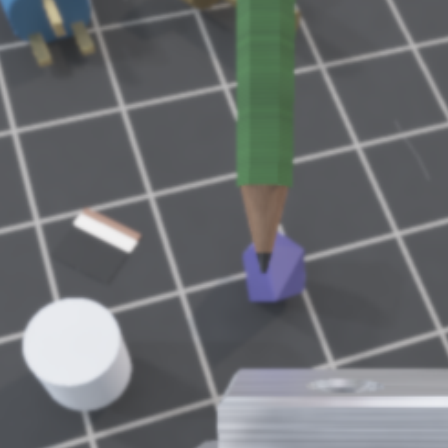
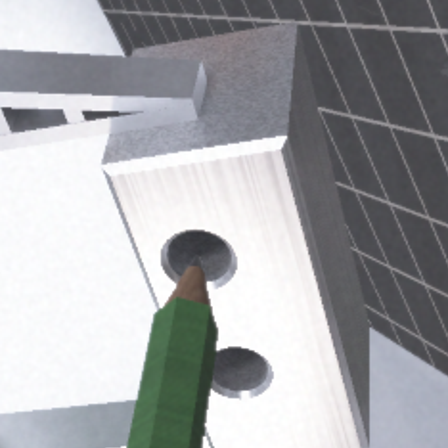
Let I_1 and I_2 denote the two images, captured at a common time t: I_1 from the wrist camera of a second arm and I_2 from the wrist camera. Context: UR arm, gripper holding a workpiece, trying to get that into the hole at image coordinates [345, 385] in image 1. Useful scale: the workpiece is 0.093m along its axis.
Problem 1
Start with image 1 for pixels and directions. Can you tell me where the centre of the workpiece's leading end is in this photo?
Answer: x=263, y=273
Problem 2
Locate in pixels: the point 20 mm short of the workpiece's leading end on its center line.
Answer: x=264, y=161
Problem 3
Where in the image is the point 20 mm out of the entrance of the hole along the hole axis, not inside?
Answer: x=346, y=272
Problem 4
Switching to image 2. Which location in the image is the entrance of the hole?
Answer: x=198, y=261
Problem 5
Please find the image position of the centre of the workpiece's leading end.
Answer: x=197, y=258
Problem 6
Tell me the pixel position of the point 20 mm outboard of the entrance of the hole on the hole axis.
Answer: x=186, y=333
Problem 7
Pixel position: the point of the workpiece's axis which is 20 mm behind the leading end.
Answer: x=183, y=341
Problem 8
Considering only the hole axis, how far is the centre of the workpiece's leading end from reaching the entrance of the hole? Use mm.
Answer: 19.7 mm
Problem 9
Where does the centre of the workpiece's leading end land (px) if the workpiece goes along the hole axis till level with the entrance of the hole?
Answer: x=208, y=188
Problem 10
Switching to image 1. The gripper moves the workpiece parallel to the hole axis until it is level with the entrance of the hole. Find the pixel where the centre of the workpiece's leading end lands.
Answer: x=264, y=380
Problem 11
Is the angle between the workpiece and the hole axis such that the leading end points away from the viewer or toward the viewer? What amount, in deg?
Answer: 1 degree away
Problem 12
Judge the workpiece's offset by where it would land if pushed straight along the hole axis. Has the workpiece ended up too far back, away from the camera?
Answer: Yes
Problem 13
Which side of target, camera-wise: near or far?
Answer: Far.
